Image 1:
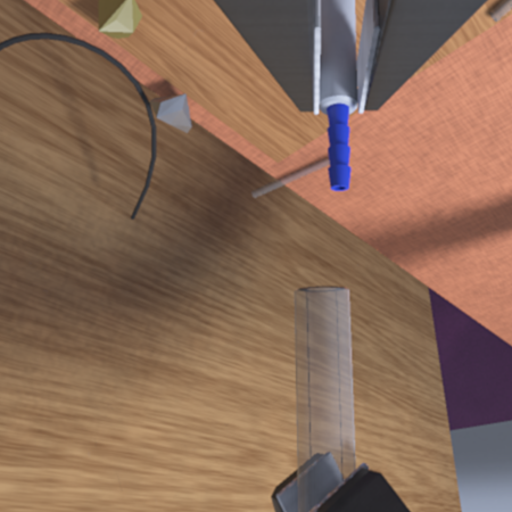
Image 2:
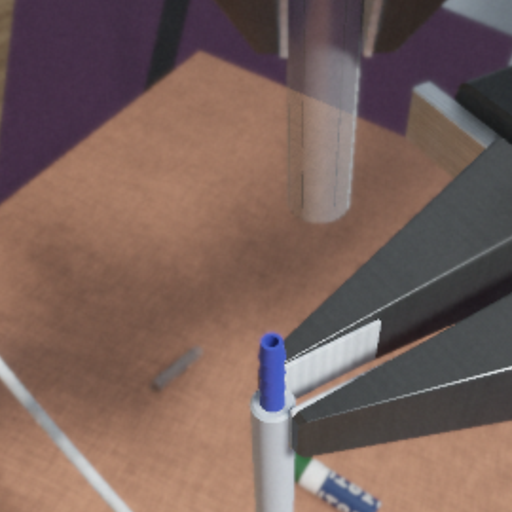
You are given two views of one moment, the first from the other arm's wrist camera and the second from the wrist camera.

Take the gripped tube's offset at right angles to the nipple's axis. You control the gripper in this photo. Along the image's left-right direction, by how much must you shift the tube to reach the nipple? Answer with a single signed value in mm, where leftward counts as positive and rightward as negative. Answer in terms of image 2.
+6.7 mm

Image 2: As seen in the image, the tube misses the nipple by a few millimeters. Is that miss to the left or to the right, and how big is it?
To the right, 6.7 mm

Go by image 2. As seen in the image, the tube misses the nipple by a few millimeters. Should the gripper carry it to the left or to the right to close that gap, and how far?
To the left, 6.7 mm

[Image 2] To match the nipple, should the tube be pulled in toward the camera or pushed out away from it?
Pulled in
